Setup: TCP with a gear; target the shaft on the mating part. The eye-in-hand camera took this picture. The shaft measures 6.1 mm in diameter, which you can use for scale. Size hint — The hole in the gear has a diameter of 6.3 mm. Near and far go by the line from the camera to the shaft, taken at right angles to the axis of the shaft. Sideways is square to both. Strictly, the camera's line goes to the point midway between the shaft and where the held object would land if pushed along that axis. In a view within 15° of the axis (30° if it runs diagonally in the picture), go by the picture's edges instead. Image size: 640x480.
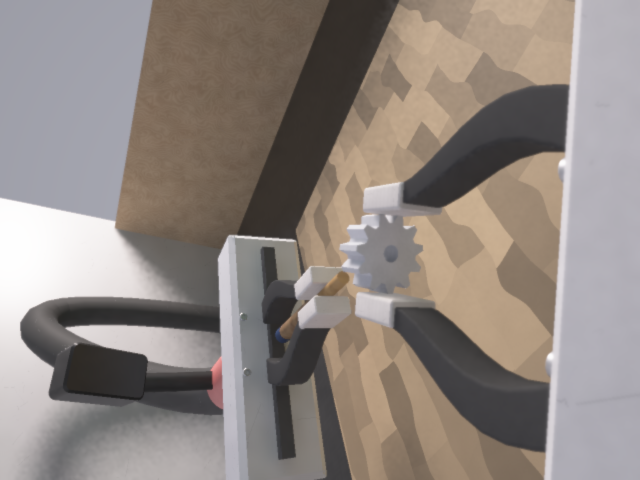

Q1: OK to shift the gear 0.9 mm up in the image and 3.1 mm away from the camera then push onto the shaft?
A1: Not yet. Tilt the gear's tail end 24 degrees up in the image and 18 degrees away from the camera, pivoting on its leading end. Then make that move, and push it straight on.
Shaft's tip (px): (343, 277)
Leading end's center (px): (372, 252)
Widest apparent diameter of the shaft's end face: 14 px
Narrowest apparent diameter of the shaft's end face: 11 px
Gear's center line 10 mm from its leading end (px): (387, 253)
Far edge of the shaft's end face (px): (347, 273)
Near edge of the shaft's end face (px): (339, 281)
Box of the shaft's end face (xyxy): [337, 271, 349, 283]
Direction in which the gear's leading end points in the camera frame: [-0.44, -0.01, 0.90]
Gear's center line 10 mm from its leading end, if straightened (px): (385, 240)
